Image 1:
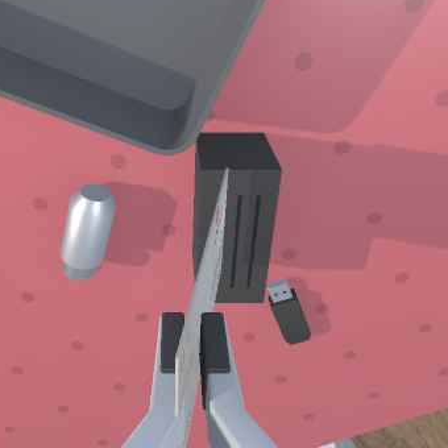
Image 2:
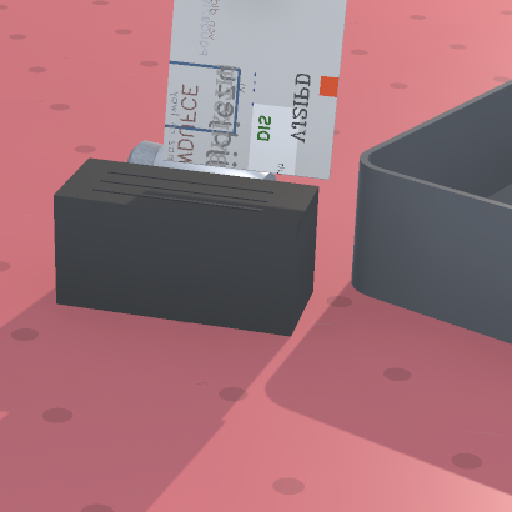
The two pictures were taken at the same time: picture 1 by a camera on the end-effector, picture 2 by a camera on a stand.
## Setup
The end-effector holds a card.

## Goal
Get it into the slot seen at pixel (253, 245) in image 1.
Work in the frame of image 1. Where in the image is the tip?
(223, 222)
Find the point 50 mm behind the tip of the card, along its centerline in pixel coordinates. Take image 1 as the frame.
(202, 315)
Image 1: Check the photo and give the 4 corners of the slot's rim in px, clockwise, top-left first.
(256, 197), (260, 197), (250, 287), (246, 287)
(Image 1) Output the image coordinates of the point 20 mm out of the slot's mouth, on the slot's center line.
(261, 277)
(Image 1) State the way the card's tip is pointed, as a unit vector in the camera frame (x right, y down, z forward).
[0.25, -0.43, 0.87]
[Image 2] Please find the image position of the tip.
(245, 169)
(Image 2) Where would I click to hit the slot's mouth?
(175, 199)
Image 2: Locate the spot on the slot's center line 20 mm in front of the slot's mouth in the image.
(176, 138)
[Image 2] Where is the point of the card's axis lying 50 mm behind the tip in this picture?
(259, 8)
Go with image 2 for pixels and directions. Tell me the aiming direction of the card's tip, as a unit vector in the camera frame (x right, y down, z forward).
[-0.09, 0.97, 0.23]
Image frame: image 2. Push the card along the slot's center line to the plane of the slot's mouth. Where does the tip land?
(244, 188)
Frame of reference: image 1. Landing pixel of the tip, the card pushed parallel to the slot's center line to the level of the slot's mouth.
(221, 213)
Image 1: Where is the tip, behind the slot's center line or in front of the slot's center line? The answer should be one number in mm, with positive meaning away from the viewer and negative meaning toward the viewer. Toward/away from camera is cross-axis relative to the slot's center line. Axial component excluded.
-21.4
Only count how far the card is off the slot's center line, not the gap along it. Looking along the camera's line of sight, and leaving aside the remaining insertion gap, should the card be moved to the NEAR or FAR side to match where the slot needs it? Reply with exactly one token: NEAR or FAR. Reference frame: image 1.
FAR
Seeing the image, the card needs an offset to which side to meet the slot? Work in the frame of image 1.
The right
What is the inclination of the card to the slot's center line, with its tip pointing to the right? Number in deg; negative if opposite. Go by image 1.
14
